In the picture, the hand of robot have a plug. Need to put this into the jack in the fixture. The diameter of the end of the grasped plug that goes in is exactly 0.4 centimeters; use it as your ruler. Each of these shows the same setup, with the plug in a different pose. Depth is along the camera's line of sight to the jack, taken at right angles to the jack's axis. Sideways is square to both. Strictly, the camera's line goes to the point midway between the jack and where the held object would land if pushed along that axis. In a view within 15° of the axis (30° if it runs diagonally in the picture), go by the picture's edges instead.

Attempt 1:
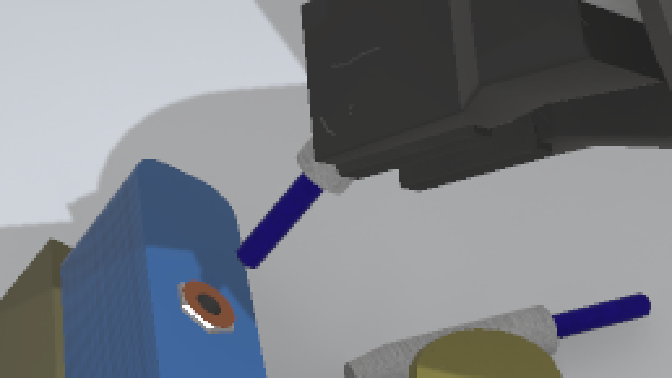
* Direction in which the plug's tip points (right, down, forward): [-0.51, 0.67, 0.53]

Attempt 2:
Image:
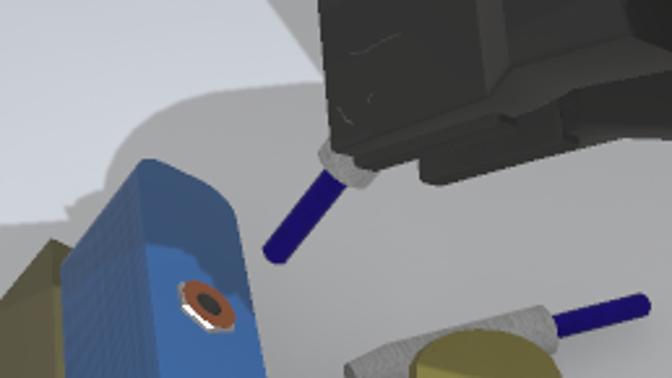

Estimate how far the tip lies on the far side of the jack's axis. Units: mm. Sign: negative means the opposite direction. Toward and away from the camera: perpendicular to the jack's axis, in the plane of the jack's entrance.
-1.2
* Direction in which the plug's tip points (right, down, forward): [-0.46, 0.67, 0.58]

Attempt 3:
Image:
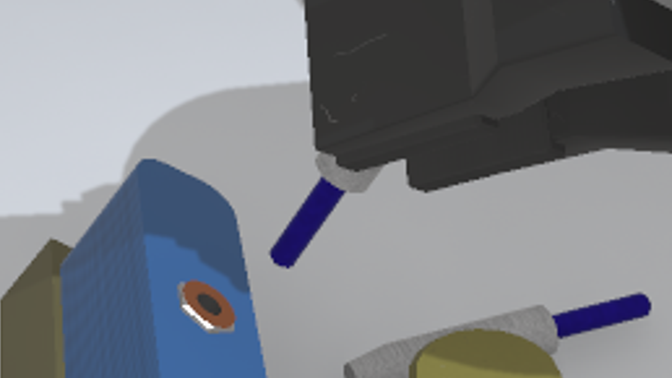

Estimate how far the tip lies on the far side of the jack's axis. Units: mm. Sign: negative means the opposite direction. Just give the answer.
4.5
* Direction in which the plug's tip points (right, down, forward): [-0.39, 0.68, 0.63]

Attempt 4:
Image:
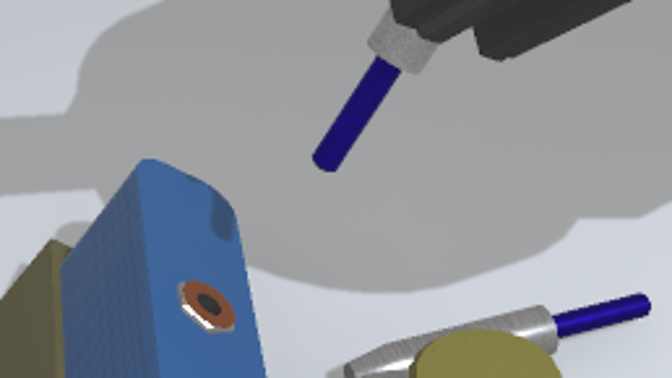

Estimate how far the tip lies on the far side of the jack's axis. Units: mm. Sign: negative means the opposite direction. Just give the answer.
1.0
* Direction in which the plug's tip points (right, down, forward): [-0.45, 0.78, 0.43]

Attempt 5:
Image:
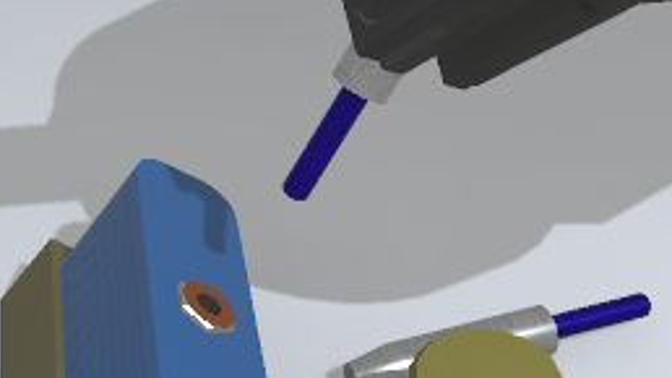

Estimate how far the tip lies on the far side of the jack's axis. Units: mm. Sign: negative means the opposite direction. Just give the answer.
0.5
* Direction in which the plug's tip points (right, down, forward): [-0.44, 0.79, 0.43]
